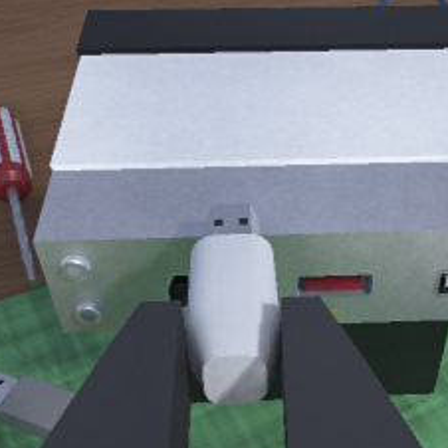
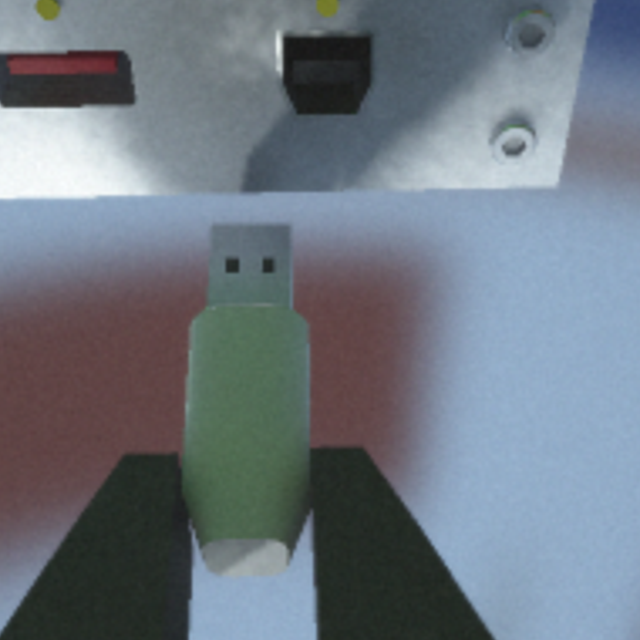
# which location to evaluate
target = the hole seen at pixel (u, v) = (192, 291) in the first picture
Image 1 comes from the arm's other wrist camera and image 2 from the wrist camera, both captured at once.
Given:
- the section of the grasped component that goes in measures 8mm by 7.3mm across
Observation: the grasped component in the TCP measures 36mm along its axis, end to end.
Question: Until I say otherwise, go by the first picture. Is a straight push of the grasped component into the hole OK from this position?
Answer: Not yet. Tilt the grasped component's back end 11 deg away from the camera, pivoting on its tip. Move the grasped component 6 mm left and 18 mm away from the camera. Then slide it straight in.
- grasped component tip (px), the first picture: [232, 224]
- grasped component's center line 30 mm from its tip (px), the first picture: [234, 349]
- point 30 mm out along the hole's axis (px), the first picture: [183, 441]
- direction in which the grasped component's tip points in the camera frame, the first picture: [-0.08, -0.59, 0.80]
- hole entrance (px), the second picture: [327, 75]
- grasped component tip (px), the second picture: [253, 248]
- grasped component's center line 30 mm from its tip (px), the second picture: [247, 501]
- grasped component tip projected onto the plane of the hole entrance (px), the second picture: [253, 232]
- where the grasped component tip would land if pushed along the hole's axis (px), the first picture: [232, 212]
